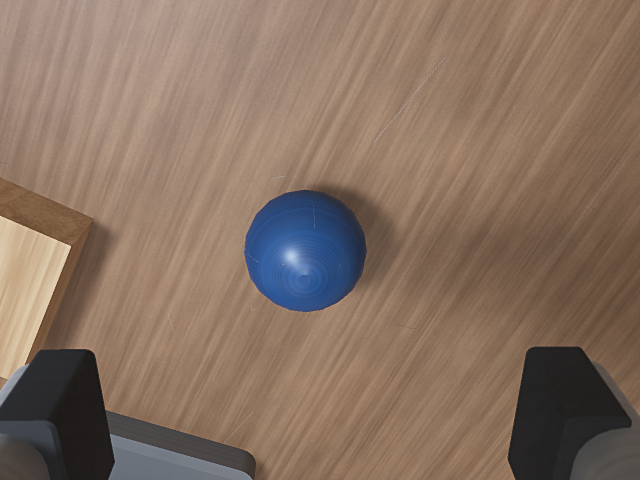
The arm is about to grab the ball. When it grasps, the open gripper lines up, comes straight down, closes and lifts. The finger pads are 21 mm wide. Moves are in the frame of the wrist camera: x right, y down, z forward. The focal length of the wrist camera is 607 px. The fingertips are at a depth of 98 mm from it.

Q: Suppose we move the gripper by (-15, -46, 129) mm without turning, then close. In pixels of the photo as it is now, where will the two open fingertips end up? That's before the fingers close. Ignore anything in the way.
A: (187, 188) and (364, 187)

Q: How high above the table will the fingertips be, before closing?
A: 31 mm

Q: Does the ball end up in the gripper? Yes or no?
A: No

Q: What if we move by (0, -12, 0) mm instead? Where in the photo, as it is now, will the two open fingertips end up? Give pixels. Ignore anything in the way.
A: (106, 333) and (515, 331)

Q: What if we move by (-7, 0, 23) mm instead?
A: (112, 377) and (444, 375)

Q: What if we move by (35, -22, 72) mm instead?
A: (323, 257) and (558, 256)
